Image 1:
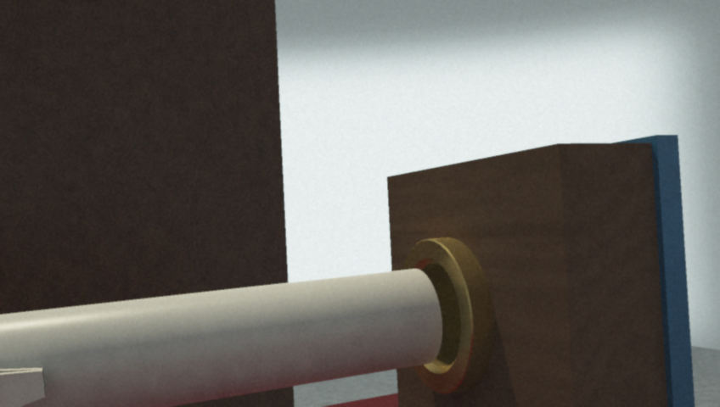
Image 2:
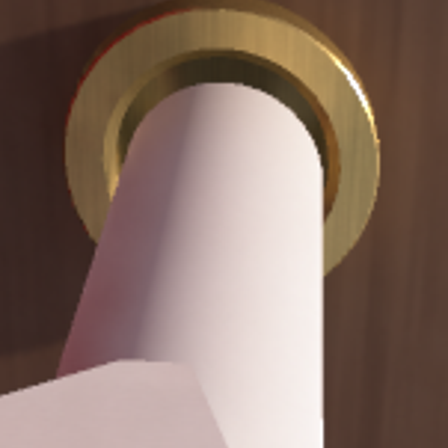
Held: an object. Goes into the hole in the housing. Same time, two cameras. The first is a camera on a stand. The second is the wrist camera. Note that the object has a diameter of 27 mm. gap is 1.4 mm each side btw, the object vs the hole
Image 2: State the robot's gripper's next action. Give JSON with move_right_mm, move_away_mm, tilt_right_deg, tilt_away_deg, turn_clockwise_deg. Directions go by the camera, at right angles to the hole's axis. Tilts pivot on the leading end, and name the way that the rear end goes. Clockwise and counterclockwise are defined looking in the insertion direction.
{"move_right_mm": -0.3, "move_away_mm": -0.5, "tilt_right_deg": 2, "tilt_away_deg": 1, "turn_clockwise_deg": 0}
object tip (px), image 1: (419, 315)
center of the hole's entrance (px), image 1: (431, 315)
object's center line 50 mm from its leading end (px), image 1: (246, 339)
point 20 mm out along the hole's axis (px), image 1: (367, 322)
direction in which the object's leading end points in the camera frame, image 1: [0.93, -0.07, 0.37]
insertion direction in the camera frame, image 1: [0.92, -0.04, 0.39]
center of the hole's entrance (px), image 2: (222, 166)
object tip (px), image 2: (224, 179)
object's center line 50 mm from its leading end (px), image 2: (201, 327)
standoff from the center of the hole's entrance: 4.0 mm
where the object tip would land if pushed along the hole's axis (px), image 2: (225, 169)
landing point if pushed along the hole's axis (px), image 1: (432, 314)
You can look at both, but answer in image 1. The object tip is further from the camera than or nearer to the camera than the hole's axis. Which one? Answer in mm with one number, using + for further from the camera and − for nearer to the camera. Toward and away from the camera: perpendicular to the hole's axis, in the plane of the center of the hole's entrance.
-0.5
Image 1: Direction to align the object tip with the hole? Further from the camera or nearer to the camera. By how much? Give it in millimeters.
further, 0.5 mm
